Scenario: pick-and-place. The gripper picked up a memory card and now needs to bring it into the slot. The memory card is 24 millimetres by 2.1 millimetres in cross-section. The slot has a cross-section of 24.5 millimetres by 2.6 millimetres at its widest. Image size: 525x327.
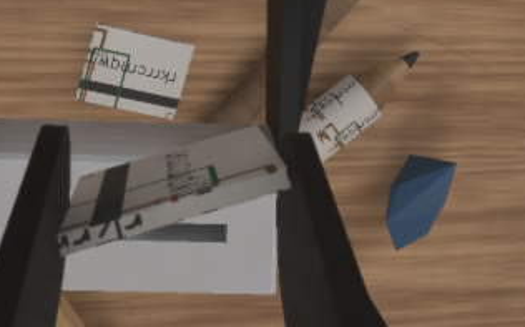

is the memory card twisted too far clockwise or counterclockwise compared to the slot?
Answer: counterclockwise
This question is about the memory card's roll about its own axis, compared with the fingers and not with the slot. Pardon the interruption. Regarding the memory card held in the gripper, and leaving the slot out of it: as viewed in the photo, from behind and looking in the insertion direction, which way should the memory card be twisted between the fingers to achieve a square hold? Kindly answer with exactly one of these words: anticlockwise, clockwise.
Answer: clockwise
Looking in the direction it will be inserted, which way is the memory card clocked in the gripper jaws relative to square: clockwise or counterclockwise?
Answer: Counterclockwise
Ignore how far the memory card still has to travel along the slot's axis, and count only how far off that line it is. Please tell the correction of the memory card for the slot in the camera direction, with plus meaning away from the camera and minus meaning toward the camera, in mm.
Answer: +14.0 mm
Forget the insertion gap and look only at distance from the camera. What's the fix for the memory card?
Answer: Move it away from the camera.
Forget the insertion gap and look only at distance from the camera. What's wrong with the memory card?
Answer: Too close to the camera.
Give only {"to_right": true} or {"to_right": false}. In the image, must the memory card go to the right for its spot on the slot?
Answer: {"to_right": false}
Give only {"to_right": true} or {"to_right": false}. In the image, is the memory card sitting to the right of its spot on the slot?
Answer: {"to_right": true}
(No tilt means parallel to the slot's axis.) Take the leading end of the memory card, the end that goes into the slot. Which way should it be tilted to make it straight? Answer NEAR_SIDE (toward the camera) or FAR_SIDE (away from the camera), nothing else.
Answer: NEAR_SIDE
